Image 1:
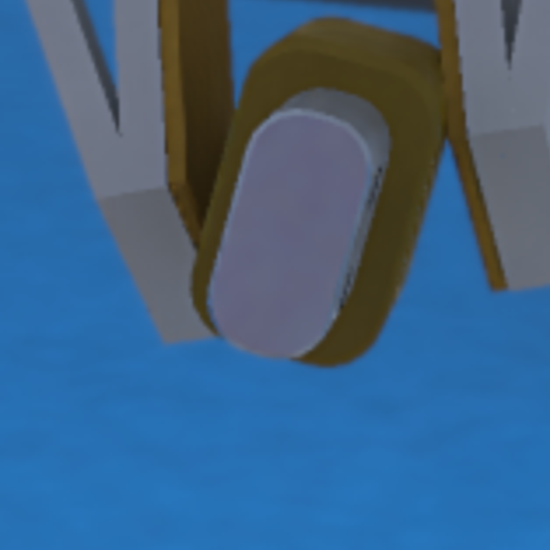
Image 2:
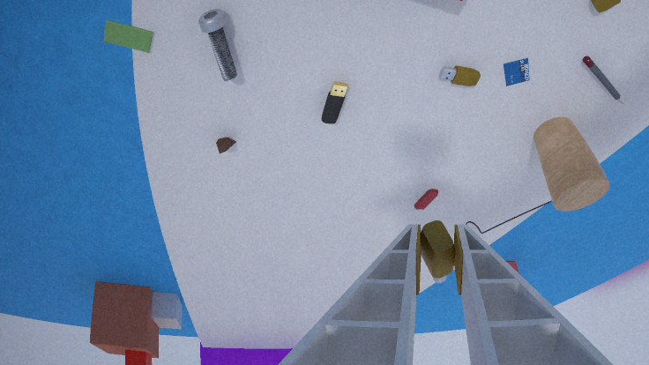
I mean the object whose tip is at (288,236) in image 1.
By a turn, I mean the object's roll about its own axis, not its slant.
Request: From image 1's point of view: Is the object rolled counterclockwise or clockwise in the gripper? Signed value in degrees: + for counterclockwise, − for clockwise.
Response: -25
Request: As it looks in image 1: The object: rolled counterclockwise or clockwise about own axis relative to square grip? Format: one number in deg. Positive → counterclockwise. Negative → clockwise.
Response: -25
